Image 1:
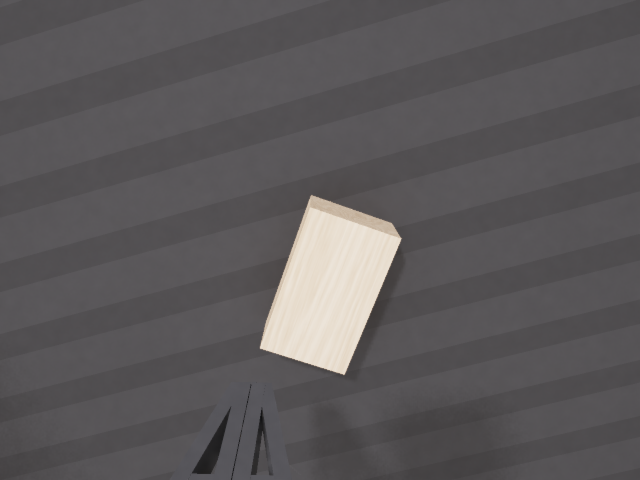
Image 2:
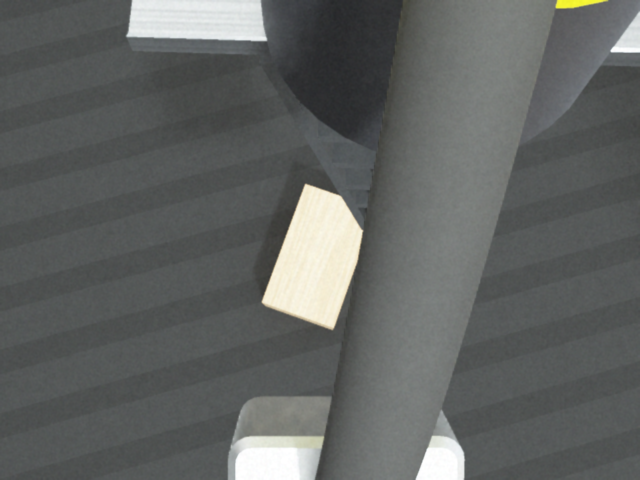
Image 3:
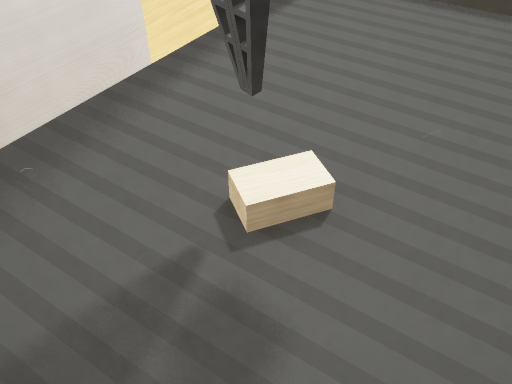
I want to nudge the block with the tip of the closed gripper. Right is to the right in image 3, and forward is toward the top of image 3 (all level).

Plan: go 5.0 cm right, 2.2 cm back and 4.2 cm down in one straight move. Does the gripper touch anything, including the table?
No.
